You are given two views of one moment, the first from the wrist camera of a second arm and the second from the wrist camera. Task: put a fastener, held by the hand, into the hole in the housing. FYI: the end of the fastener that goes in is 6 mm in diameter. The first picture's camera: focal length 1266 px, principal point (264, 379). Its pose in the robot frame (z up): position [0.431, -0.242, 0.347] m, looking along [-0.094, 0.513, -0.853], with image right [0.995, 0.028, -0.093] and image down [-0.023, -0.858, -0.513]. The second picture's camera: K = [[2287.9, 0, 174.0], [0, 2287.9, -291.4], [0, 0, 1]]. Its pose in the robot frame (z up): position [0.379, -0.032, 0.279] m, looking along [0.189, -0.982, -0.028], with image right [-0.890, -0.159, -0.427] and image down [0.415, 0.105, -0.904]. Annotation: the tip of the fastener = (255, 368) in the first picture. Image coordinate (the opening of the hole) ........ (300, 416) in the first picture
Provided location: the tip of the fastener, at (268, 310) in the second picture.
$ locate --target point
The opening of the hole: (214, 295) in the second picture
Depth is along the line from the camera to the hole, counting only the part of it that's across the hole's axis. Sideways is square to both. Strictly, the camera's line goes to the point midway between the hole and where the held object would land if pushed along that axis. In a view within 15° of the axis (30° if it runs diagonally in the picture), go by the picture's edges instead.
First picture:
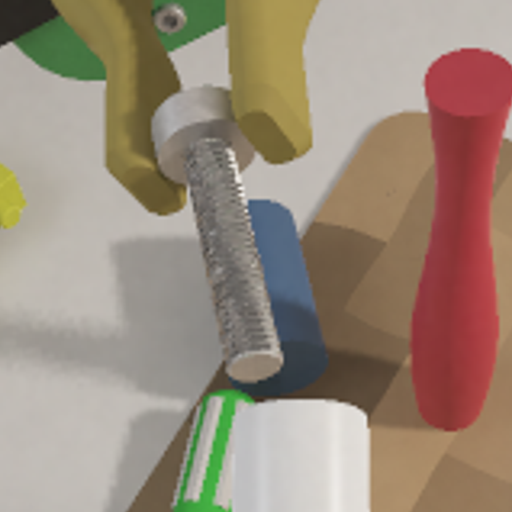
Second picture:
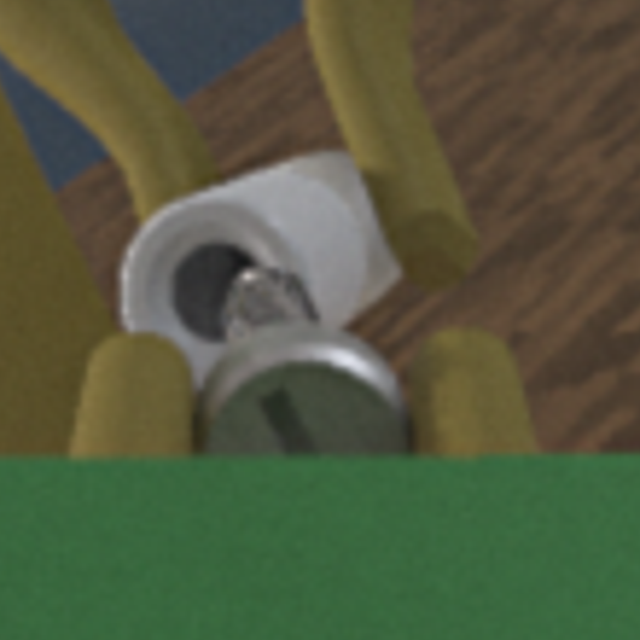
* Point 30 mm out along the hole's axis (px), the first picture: (299, 143)
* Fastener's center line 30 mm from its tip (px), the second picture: (301, 441)
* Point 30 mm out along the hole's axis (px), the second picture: (82, 366)
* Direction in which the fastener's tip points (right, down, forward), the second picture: [-0.01, 0.04, 1.00]
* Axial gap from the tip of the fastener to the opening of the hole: 6 mm
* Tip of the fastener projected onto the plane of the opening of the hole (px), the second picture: (287, 298)
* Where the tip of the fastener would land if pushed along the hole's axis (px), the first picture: (255, 422)

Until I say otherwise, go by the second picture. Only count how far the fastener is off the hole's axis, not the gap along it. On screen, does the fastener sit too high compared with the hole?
No

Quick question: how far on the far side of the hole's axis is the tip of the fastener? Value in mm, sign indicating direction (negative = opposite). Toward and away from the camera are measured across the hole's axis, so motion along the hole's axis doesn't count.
-4

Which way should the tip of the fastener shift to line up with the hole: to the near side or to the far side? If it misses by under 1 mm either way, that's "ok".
Far side

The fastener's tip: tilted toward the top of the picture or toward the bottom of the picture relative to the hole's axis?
Up

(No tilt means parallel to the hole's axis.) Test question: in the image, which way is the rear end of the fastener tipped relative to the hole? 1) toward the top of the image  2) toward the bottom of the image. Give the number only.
2

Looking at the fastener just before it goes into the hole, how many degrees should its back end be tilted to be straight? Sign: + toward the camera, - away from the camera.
-11.3°

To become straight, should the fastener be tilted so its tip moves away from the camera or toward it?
It should be tilted so its tip moves toward the camera.

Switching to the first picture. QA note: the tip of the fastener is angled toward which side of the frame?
Right

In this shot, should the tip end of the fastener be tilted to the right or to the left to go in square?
It should be tilted to the left.
